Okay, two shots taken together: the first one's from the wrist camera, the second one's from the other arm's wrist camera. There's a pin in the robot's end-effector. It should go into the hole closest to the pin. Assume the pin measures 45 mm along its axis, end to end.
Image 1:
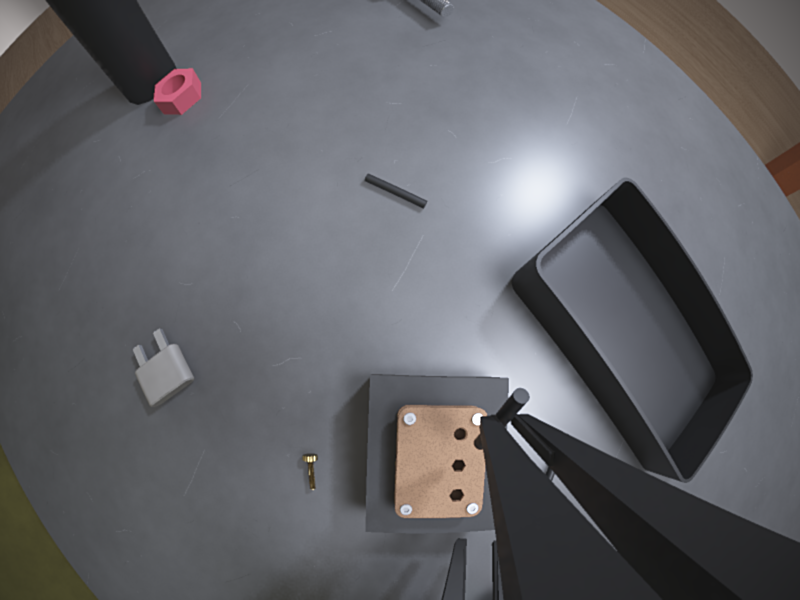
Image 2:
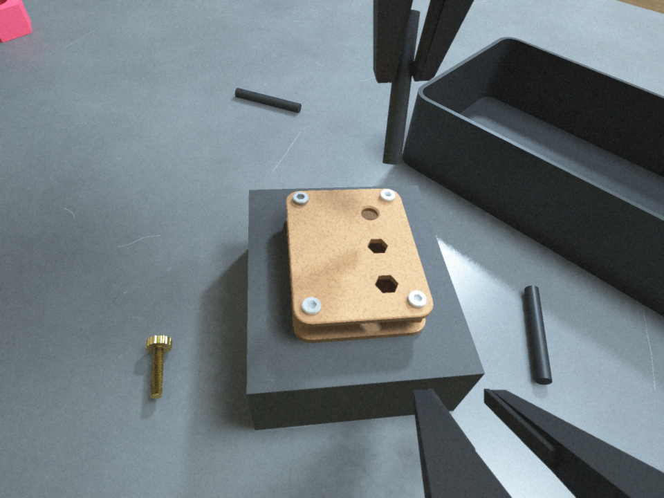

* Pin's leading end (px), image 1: [480, 443]
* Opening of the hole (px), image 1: [460, 434]
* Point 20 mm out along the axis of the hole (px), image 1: [469, 442]
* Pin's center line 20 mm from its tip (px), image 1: [496, 425]
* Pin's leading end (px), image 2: [391, 163]
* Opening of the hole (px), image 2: [369, 212]
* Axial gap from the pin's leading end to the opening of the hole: 23.2 mm
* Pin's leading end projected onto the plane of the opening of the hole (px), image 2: [380, 212]
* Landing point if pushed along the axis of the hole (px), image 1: [468, 434]
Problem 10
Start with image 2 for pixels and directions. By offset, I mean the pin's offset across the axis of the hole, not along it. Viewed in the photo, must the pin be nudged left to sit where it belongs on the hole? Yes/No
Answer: Yes
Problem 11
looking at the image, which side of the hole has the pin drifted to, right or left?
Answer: right
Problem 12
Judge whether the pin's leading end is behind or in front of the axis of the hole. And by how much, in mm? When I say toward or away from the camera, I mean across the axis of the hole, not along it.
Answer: 1.3 mm behind
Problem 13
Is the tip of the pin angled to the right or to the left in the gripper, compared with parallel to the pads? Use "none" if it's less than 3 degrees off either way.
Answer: Left
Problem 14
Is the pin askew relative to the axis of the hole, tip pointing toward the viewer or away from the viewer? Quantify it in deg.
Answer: 32 degrees toward
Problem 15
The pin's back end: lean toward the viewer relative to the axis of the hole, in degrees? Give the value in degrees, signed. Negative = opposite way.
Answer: -32
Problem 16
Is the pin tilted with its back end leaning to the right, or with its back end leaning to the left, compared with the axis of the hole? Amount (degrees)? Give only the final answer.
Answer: 5 degrees left
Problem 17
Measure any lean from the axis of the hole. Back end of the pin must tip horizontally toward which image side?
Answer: Right
